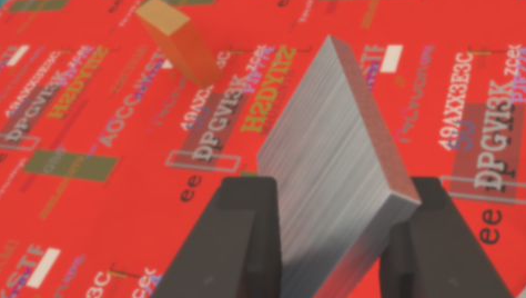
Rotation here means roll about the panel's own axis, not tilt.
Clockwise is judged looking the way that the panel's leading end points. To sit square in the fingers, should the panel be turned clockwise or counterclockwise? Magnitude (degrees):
Counterclockwise, 30.7 degrees
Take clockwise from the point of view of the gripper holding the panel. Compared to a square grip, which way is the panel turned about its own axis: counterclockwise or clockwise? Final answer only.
Clockwise
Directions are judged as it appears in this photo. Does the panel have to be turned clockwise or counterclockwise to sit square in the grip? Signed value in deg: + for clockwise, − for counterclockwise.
-30.7
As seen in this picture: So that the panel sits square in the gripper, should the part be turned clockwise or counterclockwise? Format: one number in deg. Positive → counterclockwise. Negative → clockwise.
30.7
